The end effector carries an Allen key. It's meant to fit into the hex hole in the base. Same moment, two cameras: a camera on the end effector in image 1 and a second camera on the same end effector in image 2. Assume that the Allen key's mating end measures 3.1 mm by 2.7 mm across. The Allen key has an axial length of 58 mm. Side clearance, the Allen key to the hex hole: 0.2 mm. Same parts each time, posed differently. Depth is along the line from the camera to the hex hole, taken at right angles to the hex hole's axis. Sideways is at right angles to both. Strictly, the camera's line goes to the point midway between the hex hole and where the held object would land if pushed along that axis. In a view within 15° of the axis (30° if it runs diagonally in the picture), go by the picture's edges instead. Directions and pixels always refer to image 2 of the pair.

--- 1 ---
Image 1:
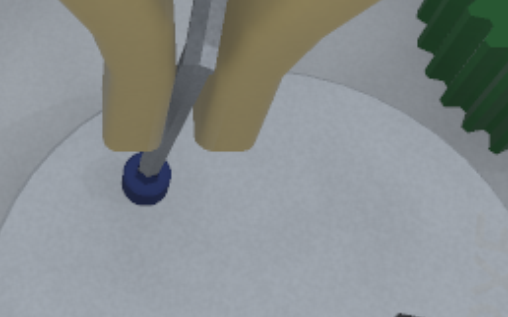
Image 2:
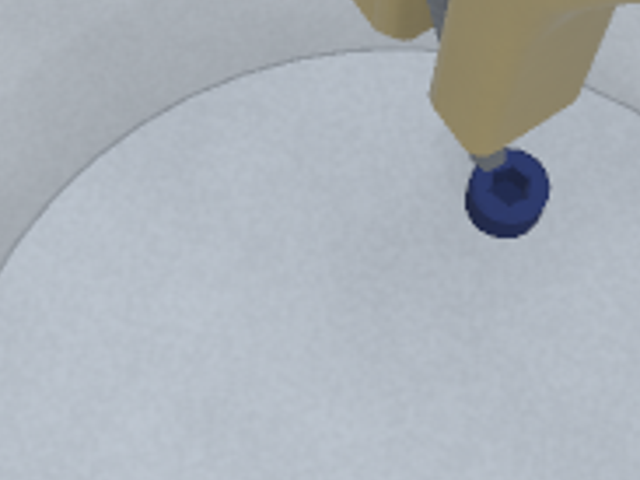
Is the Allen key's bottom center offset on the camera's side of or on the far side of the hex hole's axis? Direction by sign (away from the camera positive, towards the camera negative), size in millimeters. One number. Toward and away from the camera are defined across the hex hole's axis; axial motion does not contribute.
-2.4

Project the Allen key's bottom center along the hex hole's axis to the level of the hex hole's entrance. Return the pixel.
(474, 198)

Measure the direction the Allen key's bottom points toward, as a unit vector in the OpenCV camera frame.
[0.18, 0.25, 0.95]

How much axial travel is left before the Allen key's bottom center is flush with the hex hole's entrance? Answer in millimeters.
11.2 mm

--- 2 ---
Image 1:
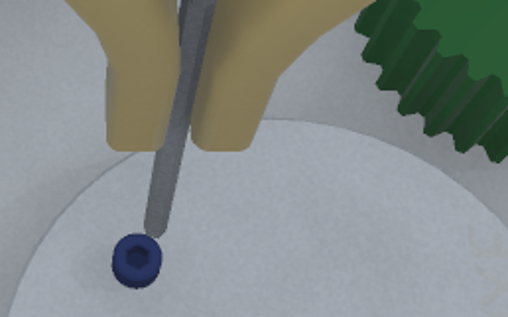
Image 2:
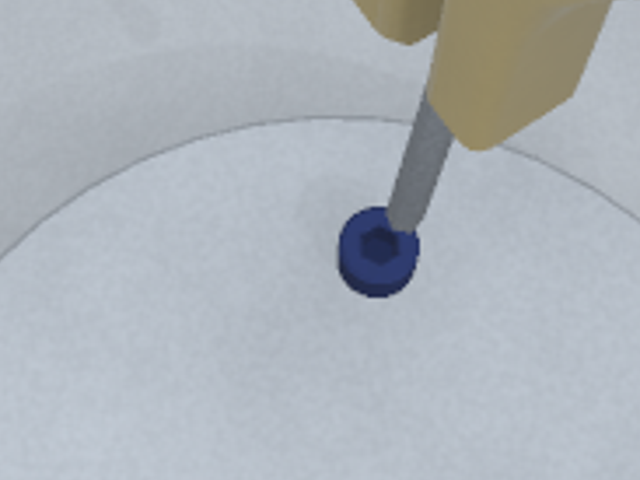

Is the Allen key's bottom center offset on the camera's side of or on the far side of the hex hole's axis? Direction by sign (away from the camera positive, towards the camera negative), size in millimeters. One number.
-0.6

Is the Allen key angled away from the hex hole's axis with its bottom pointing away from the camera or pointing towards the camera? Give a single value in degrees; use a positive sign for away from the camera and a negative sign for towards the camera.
-3

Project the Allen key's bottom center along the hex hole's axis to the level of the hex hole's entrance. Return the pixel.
(396, 254)

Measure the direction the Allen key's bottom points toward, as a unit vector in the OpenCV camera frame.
[-0.04, 0.39, 0.92]

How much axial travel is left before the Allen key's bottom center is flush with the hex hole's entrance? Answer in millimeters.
10.2 mm

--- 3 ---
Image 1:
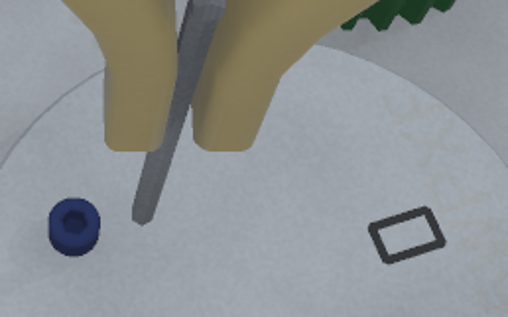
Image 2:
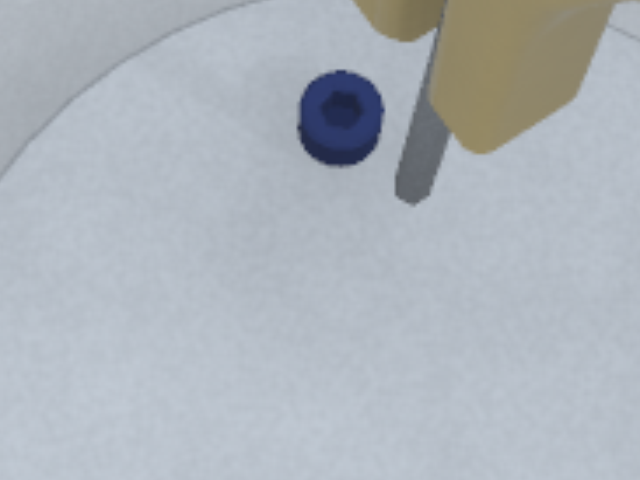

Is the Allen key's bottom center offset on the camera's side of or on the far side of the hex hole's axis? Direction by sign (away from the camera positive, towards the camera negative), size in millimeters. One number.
-5.8

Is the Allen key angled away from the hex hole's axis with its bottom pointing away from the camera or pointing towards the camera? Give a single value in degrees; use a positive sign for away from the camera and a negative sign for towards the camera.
1

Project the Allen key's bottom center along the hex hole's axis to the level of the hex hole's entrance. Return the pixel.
(411, 189)

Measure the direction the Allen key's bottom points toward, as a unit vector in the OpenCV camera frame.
[-0.01, 0.34, 0.94]

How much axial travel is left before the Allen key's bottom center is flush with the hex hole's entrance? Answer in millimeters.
0.2 mm

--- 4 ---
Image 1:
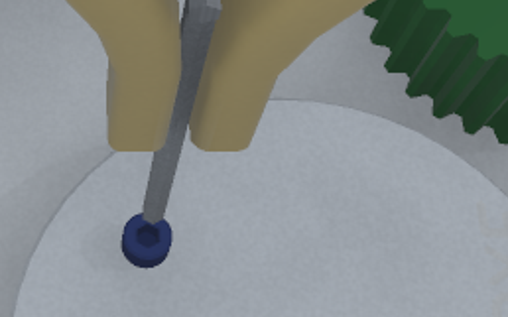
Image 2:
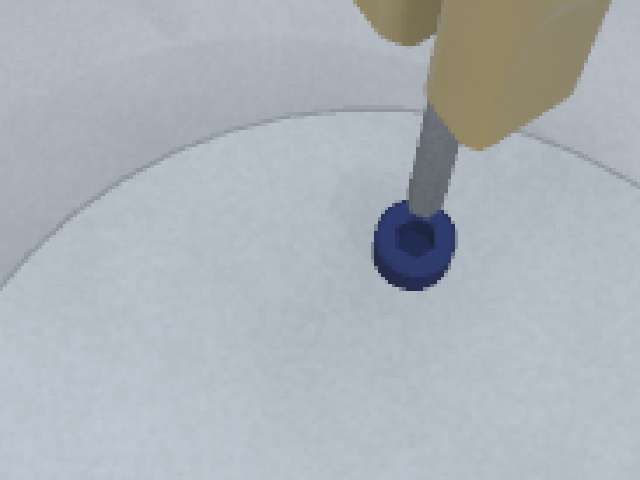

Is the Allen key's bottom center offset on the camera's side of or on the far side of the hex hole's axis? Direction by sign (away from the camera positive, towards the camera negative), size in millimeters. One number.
0.0

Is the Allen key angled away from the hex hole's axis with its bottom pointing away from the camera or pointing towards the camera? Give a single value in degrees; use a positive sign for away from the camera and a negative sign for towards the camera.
0

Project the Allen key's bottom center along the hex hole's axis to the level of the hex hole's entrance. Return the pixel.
(415, 235)

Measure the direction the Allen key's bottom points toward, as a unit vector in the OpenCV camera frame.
[0.01, 0.36, 0.93]

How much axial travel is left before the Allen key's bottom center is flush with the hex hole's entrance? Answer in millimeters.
9.1 mm
